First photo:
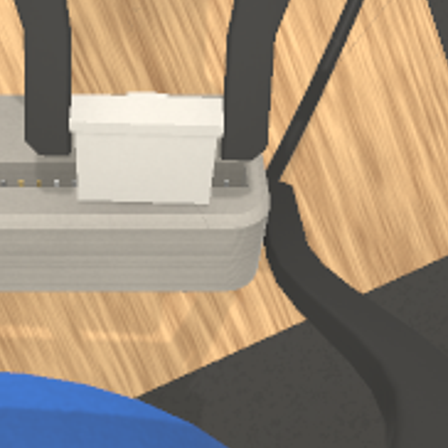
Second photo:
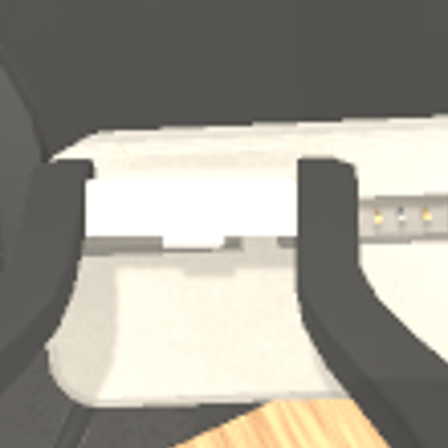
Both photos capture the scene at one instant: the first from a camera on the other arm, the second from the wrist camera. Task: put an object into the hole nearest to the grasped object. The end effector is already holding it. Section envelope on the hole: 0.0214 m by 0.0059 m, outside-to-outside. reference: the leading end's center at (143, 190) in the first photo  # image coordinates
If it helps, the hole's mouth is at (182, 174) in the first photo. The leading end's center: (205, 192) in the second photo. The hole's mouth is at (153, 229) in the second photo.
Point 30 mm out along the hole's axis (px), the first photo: (194, 24)
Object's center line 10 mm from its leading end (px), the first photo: (145, 147)
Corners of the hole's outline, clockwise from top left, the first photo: (118, 162), (244, 162), (248, 187), (118, 187)
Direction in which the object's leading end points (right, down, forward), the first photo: [0.00, 0.65, 0.76]
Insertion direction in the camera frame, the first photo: [0.00, 0.67, 0.74]
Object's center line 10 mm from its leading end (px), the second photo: (198, 201)
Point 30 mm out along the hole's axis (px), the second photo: (118, 277)
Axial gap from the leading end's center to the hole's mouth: 0.7 mm
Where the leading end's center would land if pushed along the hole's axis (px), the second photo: (206, 191)
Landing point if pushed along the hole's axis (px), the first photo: (143, 193)

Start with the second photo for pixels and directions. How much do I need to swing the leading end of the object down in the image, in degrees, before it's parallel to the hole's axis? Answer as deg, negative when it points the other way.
-2

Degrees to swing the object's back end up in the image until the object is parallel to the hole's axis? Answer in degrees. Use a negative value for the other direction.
-2

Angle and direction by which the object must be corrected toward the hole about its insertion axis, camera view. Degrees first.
2° counterclockwise

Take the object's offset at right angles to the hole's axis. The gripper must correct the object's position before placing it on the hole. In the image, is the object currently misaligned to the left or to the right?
To the right

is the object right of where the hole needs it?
yes

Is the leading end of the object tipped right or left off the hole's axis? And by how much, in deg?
0 degrees

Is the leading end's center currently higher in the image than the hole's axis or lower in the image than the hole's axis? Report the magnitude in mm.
4.7 mm higher

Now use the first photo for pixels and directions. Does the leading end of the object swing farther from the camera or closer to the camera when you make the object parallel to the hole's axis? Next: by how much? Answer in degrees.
2 degrees closer

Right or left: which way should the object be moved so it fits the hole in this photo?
right

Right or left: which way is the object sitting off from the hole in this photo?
left
